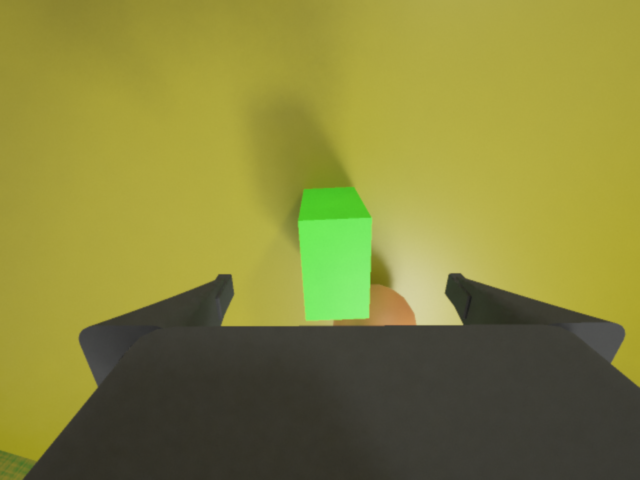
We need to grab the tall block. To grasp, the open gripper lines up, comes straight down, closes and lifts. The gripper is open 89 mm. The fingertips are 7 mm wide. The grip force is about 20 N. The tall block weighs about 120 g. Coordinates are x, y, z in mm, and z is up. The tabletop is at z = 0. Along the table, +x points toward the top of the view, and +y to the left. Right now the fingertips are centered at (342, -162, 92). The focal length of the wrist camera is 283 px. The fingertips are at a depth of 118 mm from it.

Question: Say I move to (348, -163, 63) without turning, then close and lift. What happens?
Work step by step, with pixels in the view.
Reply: Open fingertips: (249, 243) and (424, 243)
Their height above the table: 63 mm
Way in: clear.
The fingers overlap it by 4 mm from their tips.
Width at the pads: 34 mm
Once gripped, the pads press on it head-on.
Weight: about 120 g
Center of mass: (332, 246), 15 mm horizontally from the middle of where it's gripped
The pads can hold that.
Answer: It's held firmly, and lifts cleanly.
